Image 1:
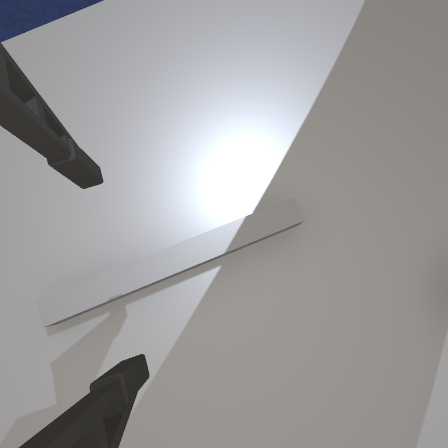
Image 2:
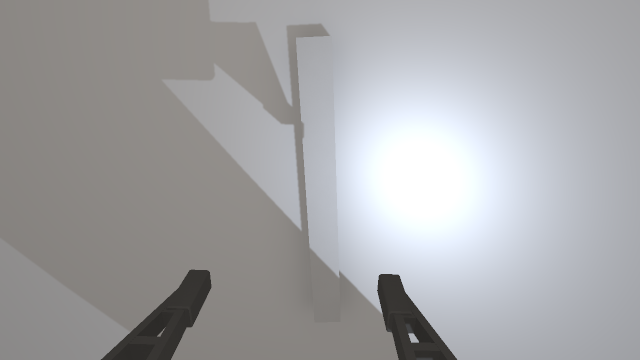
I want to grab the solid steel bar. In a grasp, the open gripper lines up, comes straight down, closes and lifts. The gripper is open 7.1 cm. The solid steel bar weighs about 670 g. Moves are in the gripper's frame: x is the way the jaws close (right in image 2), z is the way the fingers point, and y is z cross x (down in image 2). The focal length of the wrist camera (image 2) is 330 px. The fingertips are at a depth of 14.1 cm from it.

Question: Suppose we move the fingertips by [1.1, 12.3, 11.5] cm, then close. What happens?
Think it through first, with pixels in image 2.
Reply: Open fingertips: [277, 313] and [358, 315]
Their height above the table: 0.8 cm
Way in: clear.
The fingers overlap it by 0.9 cm from their tips.
Width at the pads: 2.2 cm
Once gripped, the pads press on it head-on.
Weight: about 670 g
Center of mass: [321, 197], 11.2 cm horizontally from the middle of where it's gripped
That's more twist than the pads can resist.
Answer: It swings in the fingers, since they grip too far from its center of mass.
